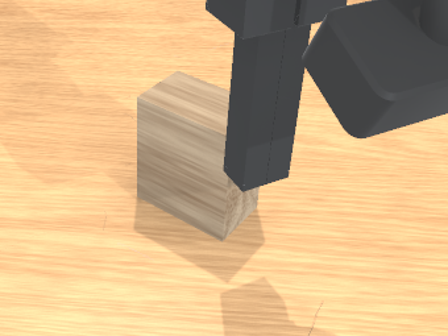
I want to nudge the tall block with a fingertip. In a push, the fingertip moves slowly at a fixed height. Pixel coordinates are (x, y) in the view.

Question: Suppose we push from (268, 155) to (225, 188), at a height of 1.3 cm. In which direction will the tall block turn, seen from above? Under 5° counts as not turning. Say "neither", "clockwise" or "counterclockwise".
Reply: clockwise
